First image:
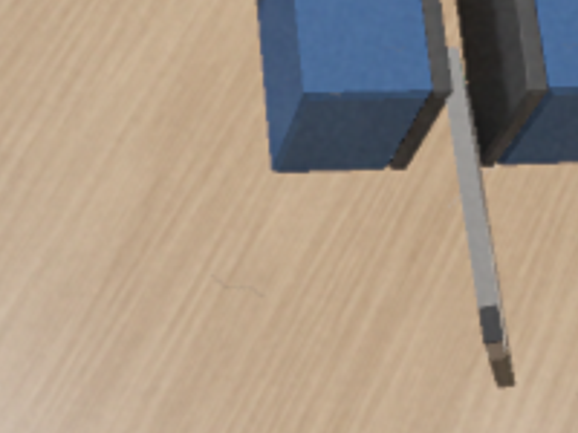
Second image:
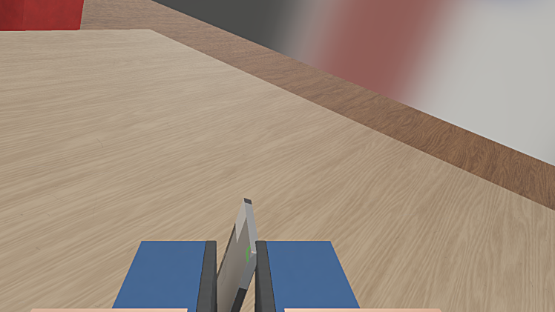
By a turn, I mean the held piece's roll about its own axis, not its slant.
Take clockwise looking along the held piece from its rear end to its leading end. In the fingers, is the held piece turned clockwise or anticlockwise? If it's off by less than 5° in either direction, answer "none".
Clockwise

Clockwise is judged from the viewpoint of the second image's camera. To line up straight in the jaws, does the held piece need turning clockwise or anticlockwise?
Anticlockwise

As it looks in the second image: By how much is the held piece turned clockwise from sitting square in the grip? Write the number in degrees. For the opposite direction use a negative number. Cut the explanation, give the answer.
18

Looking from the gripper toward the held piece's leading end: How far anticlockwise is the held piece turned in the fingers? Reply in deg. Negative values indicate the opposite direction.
-18
